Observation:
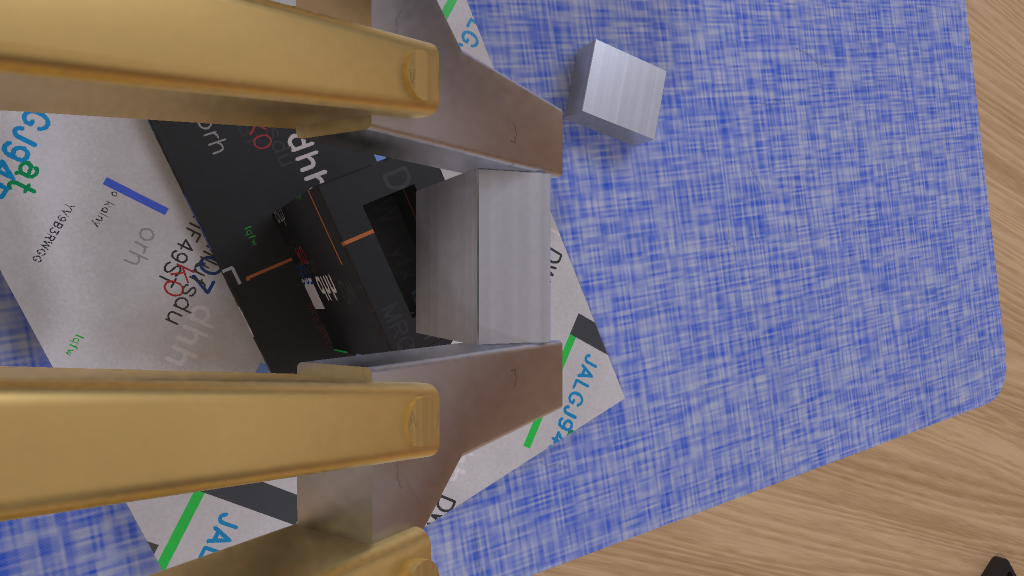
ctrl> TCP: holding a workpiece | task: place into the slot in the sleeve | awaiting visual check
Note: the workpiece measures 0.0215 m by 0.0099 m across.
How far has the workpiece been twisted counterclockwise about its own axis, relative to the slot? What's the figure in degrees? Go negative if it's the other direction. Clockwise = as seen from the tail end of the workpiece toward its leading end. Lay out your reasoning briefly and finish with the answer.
Across its leading end, its midline runs from (446, 193) to (446, 331)
Matched to the slot, that would run from (418, 197) to (473, 324)
So it's rolled about 24° clockwise
So: -24

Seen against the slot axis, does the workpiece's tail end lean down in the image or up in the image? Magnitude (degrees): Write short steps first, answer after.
Leading end at (446, 262)
20 mm back along its center line: (496, 258)
If it were straight, that would be at (503, 254)
The difference has a component of 2.9 px down in the image
At about 7.65 px/mm, that's 2.9 / 7.65 = 0.4 mm
Its tail end leans asin(0.4 / 20) = 1° that way, so its leading end points up in the image
So: down, 1 degree

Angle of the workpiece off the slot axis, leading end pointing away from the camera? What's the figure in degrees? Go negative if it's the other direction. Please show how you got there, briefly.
If it were straight, the workpiece would be seen about 22° from end-on
It's seen about 19° from end-on
Its tail end leans 22 - 19 = 3° towards the camera, so its leading end points away from the camera
So: 3

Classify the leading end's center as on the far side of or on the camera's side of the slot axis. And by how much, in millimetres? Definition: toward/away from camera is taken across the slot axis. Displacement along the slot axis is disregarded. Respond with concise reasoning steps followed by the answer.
Leading end at (446, 262), slot at (413, 251)
Gap along the axis ≈ 22.8 mm
Pushed straight in, it lands at (399, 268)
Its miss has a component of 16.9 px towards the camera
Scale that way ≈ 5.2 px/mm
Offset = 16.9 / 5.2 = 3.2 mm
So: camera's side, 3.2 mm
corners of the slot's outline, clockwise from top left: (362, 205), (414, 184), (461, 293), (412, 318)
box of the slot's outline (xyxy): [362, 184, 461, 318]
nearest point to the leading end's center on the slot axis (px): (462, 241)
